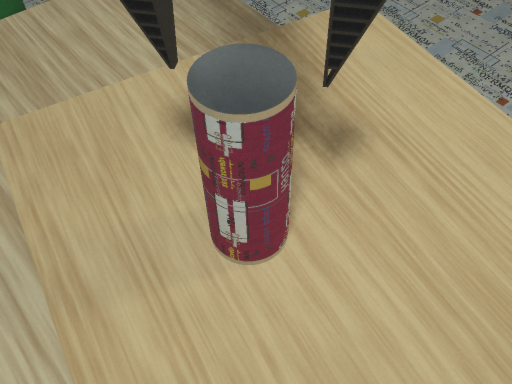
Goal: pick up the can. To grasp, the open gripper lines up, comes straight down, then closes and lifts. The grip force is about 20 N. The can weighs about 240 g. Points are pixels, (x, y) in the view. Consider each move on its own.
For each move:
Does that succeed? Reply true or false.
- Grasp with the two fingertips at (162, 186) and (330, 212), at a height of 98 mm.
false
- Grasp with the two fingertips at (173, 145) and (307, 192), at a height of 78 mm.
true
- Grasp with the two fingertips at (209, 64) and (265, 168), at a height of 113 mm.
true
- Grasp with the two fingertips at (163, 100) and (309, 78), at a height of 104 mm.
false
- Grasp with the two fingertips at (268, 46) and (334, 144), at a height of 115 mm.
false
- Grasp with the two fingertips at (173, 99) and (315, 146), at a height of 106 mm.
true
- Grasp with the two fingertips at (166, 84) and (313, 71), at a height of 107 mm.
false
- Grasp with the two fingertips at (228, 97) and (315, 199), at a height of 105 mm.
false
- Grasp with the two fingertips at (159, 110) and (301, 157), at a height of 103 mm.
true
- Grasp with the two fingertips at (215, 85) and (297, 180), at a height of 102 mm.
true
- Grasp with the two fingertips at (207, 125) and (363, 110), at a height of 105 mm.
false
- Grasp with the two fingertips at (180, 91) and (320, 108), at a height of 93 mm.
false
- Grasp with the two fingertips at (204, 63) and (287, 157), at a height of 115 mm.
true
